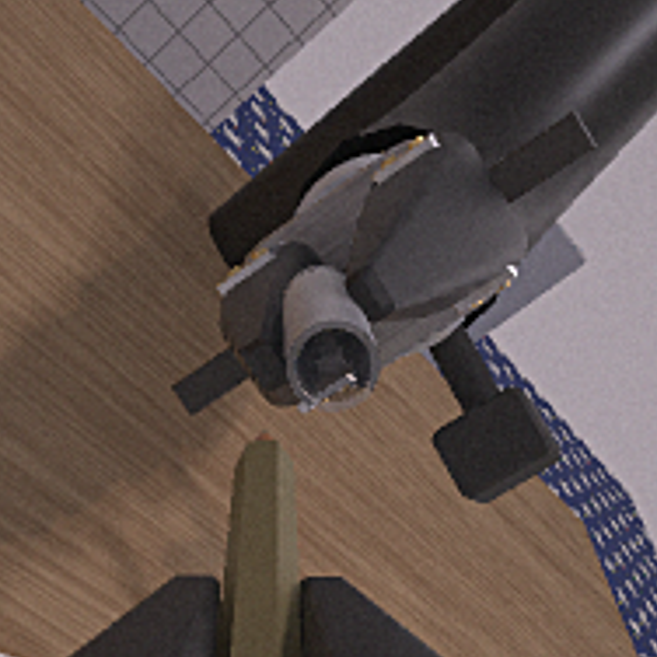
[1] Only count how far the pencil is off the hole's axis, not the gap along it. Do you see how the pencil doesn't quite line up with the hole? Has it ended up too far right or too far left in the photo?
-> It's ended up too far left.

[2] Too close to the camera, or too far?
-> Too far.

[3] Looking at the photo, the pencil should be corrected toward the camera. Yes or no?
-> Yes

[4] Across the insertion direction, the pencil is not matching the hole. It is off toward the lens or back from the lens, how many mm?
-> Back from the lens, 9 mm.
